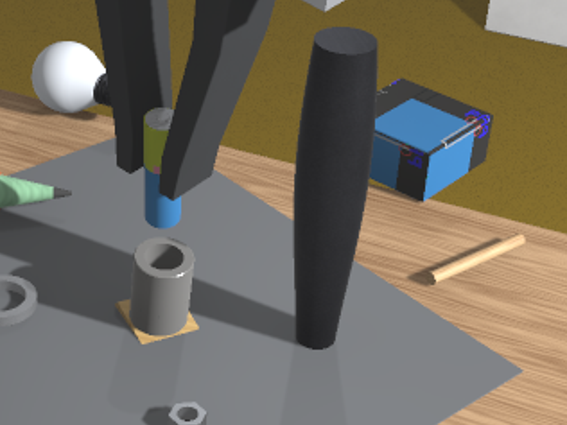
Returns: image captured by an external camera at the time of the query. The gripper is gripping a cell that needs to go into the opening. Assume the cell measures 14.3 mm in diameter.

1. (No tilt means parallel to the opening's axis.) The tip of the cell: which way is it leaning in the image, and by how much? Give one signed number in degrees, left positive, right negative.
-4°
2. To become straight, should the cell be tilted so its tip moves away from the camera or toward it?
It should be tilted so its tip moves toward the camera.
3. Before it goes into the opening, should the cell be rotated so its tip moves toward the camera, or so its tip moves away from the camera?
It should be rotated so its tip moves toward the camera.
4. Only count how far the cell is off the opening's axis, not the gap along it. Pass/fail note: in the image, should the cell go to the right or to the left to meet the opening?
To the right
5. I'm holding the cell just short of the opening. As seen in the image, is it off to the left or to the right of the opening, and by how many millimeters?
To the left, 2.1 mm
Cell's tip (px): (162, 216)
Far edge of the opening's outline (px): (165, 243)
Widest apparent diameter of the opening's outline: 40 px
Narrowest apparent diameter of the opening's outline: 26 px
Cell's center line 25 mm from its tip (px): (162, 169)
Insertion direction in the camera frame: [-0.11, 0.73, 0.68]
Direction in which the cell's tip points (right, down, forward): [-0.05, 0.69, 0.72]
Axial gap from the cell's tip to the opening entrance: 19.4 mm
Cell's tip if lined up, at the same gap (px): (167, 220)
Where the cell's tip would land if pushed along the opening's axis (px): (159, 252)
